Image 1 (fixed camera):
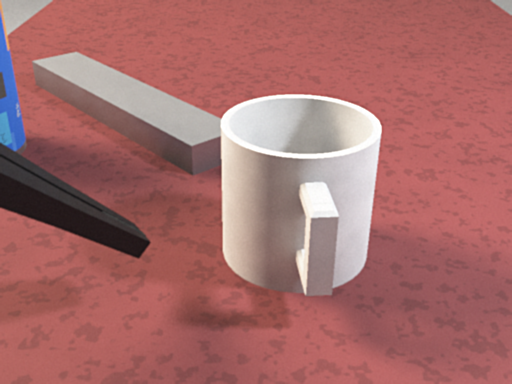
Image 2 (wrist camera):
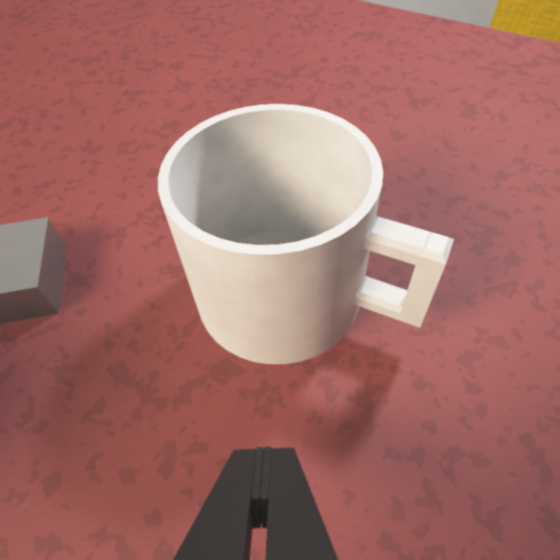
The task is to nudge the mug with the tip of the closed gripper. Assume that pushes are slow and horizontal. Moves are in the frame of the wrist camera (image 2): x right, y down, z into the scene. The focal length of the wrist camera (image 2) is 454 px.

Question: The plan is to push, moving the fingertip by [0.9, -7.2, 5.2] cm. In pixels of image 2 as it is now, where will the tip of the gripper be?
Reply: [289, 246]

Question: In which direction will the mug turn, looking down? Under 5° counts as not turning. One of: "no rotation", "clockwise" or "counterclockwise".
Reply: no rotation

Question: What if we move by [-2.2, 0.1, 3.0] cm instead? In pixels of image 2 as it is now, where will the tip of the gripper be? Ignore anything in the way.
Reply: [209, 430]

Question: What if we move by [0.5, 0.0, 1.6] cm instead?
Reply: [281, 441]
